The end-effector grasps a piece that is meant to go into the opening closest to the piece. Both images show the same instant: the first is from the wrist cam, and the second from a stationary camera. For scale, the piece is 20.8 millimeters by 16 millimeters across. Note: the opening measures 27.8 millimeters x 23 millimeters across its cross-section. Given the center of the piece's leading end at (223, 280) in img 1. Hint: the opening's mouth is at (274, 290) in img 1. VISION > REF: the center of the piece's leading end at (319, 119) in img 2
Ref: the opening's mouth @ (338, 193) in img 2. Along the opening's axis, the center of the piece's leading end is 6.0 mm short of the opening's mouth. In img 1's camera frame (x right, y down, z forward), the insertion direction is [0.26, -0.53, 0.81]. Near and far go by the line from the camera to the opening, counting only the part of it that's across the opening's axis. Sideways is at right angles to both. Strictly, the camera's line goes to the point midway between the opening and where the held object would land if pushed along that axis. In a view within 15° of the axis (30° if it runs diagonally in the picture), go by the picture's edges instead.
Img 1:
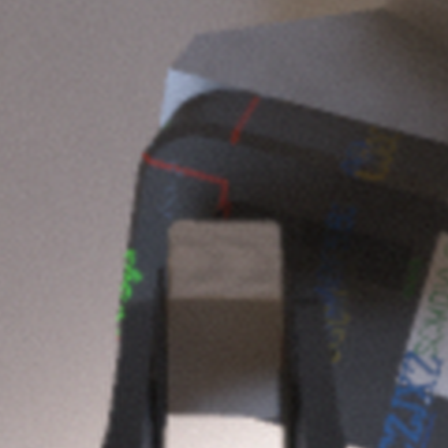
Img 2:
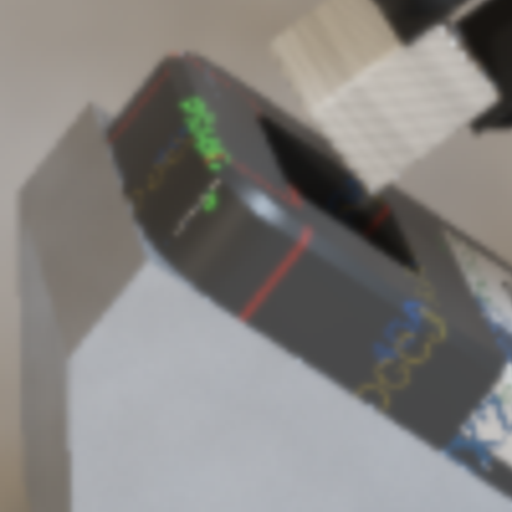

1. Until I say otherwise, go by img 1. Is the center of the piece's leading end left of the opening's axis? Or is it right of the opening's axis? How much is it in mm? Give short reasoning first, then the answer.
Leading end at (223, 280), opening at (274, 290)
Gap along the axis ≈ 6.0 mm
Pushed straight in, it lands at (234, 261)
Its miss has a component of 49.3 px left
Scale that way ≈ 6.45 px/mm
Offset = 49.3 / 6.45 = 7.6 mm
Answer: left, 7.6 mm
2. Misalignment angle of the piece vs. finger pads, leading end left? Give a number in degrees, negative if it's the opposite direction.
0
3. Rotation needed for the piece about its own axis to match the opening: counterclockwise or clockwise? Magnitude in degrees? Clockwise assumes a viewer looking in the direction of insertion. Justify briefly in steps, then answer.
Across its leading end, its midline runs from (170, 279) to (276, 281)
Matched to the opening, that would run from (171, 273) to (276, 287)
So it's rolled about 8° counterclockwise
Answer: clockwise, 8°
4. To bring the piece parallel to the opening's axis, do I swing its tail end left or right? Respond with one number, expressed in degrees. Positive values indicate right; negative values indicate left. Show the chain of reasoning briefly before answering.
Leading end at (223, 280)
20 mm back along its center line: (223, 358)
If it were straight, that would be at (186, 351)
The difference has a component of 36.8 px right
At about 7.19 px/mm, that's 36.8 / 7.19 = 5.1 mm
Its tail end leans asin(5.1 / 20) = 15° that way, so its leading end points left
Answer: -15
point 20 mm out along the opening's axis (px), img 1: (242, 360)
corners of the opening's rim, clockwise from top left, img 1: (217, 194), (365, 234), (327, 381), (191, 341)
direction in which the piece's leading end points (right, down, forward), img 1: [0.00, -0.57, 0.82]
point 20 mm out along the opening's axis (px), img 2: (434, 73)
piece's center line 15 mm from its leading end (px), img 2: (412, 48)
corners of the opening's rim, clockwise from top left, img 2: (251, 105), (386, 197), (426, 282), (287, 188)
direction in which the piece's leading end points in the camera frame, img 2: [-0.80, 0.60, -0.01]
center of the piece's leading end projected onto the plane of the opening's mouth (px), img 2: (291, 154)
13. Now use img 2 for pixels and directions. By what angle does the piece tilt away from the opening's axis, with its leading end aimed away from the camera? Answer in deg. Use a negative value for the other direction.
-7
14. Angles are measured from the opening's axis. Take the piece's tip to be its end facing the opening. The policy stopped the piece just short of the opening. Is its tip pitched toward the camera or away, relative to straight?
Its tip is pitched toward the camera.
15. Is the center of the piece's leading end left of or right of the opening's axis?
left
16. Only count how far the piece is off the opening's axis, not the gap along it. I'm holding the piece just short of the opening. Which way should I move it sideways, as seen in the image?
Right.
